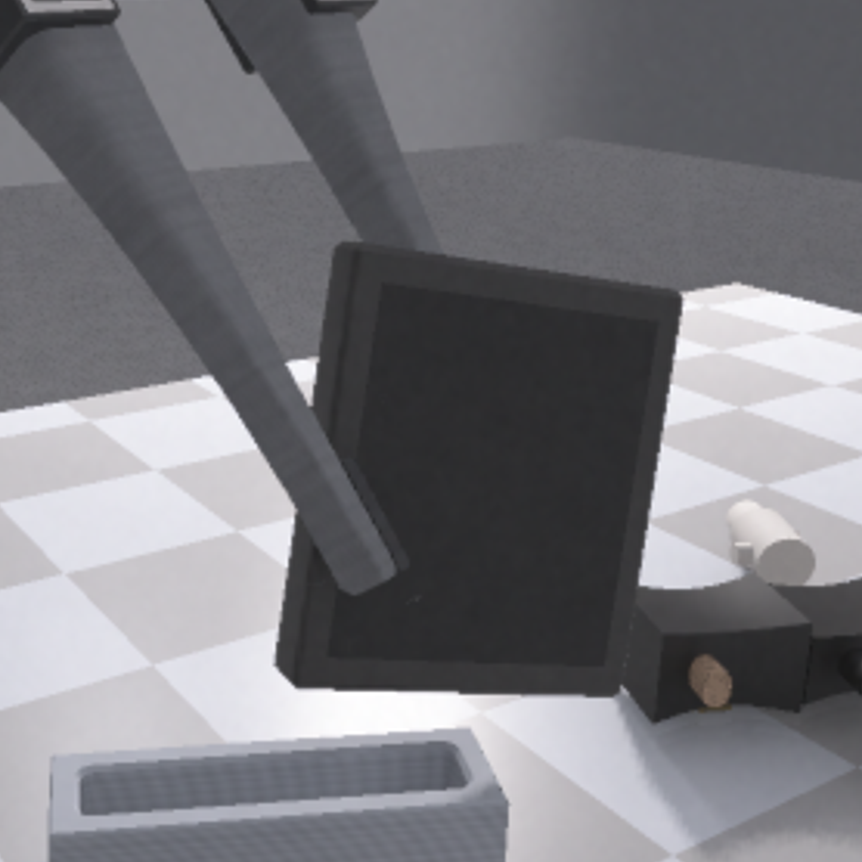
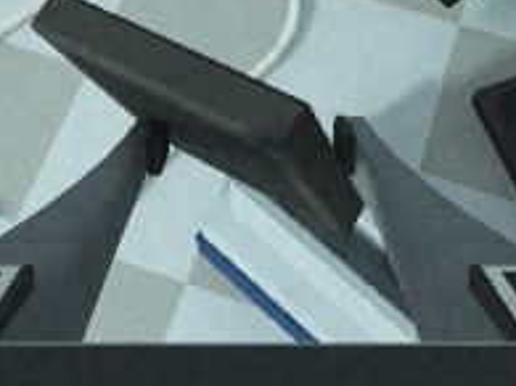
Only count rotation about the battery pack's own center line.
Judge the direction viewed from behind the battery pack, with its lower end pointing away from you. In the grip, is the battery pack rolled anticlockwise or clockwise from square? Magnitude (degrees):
clockwise, 31°
